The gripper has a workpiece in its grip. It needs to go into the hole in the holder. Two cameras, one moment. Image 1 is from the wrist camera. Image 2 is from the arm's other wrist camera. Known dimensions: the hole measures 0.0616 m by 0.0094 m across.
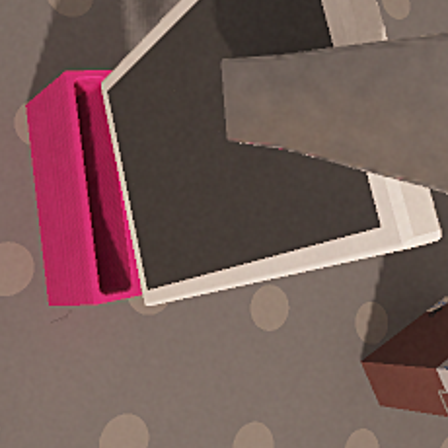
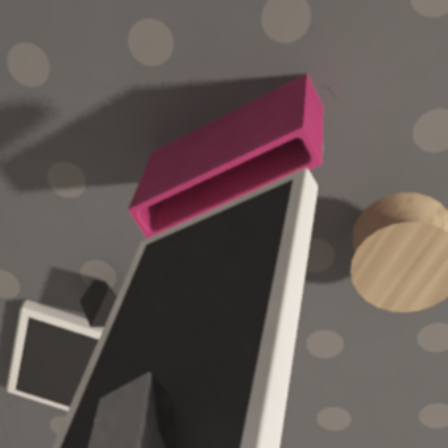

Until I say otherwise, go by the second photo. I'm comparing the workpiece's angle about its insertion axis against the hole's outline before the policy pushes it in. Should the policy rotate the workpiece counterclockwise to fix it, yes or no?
No.
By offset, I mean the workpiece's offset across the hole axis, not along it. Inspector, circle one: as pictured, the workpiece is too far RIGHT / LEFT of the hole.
Right
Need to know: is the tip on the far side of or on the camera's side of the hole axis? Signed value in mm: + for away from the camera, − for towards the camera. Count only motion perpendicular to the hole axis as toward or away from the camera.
-3.4
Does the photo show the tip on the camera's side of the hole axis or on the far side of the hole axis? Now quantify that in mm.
camera's side, 3.4 mm
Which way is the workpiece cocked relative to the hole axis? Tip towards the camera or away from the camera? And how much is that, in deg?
towards, 4°
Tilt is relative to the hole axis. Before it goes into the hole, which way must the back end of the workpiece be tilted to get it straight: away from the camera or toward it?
The back end must be tilted 4° toward the camera.
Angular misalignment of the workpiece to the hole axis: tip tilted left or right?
right
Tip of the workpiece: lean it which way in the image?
Left
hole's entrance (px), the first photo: (103, 182)
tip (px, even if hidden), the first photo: (134, 189)
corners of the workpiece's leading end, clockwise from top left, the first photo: (104, 86), (122, 84), (166, 296), (147, 301)
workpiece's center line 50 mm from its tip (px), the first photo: (212, 142)
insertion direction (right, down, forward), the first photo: [-0.55, 0.22, 0.81]
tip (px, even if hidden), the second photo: (224, 214)
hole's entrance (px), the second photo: (220, 188)
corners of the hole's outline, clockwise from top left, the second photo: (136, 212), (299, 136), (312, 161), (150, 233)
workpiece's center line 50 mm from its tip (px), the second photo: (191, 321)
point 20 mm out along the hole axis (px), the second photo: (212, 218)
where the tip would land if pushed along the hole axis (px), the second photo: (231, 181)
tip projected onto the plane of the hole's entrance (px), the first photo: (107, 198)
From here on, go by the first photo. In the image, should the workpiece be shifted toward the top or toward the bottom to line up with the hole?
Toward the top
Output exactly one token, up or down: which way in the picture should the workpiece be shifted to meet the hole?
up
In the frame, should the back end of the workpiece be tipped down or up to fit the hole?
down
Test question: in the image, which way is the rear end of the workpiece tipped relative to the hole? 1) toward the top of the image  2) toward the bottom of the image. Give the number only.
1
